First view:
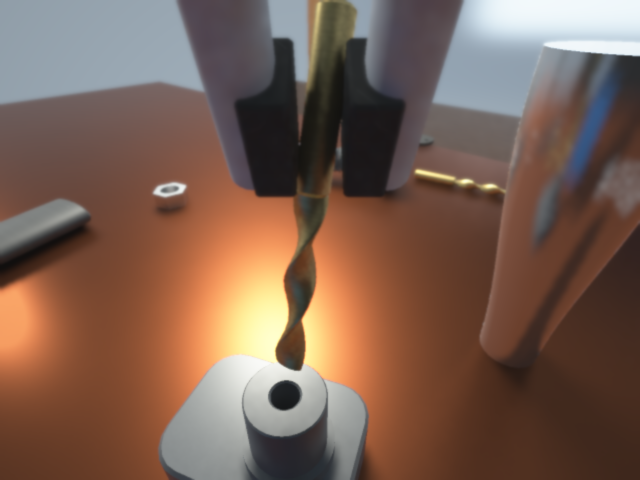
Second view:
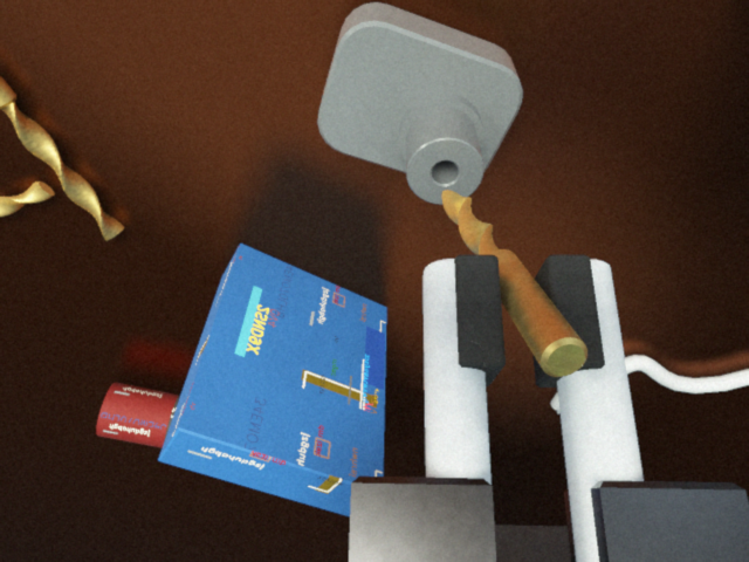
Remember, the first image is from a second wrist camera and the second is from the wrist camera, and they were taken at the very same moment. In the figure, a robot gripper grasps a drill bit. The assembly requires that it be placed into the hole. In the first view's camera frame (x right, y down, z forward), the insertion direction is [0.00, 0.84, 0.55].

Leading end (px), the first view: [288, 363]
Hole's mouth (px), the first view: [285, 395]
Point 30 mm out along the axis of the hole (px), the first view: [276, 299]
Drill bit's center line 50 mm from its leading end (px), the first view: [321, 124]
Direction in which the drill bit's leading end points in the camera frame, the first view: [-0.14, 0.94, 0.31]
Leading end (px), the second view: [453, 198]
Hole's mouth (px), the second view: [445, 173]
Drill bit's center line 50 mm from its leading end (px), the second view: [521, 296]
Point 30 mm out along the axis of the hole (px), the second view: [453, 245]
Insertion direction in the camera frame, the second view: [0.03, -0.67, 0.74]
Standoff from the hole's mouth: 11.3 mm
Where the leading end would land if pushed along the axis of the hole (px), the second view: [450, 173]
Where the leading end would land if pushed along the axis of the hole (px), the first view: [290, 395]
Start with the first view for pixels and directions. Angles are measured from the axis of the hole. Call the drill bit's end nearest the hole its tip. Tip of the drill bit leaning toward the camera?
Yes
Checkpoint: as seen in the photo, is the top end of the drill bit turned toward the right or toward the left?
right
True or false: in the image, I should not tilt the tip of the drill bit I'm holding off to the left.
True
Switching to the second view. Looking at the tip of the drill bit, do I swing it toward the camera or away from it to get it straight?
Toward
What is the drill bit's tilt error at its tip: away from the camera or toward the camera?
The tip is off by 13° away from the camera.
